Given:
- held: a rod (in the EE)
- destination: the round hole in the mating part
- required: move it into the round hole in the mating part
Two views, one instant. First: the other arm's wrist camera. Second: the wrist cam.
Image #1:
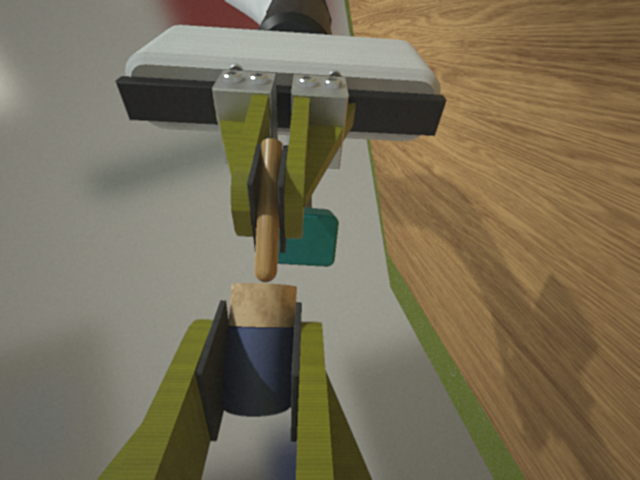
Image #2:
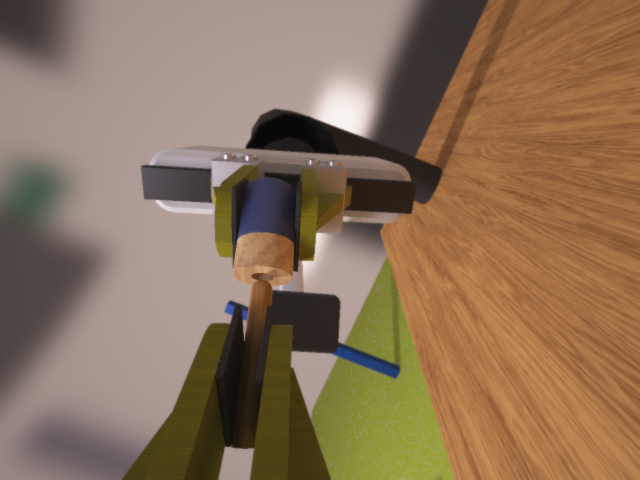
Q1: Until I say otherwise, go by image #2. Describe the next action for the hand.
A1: It's lined up and straight, so guide it straight in.
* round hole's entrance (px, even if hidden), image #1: [264, 286]
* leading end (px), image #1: [265, 282]
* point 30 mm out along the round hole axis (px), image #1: [272, 158]
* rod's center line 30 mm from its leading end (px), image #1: [271, 155]
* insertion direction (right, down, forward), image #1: [-0.02, 0.97, -0.22]
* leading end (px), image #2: [262, 280]
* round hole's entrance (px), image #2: [262, 277]
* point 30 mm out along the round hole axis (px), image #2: [248, 423]
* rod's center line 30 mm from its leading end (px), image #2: [246, 428]
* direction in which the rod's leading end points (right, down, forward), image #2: [0.02, -0.89, 0.45]
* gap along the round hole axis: 0.8 mm
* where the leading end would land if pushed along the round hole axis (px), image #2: [263, 277]
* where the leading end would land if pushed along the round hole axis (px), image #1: [265, 286]
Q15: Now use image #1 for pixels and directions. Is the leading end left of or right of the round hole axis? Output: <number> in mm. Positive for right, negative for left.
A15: +0.1
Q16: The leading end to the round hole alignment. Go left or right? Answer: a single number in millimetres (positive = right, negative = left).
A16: -0.1
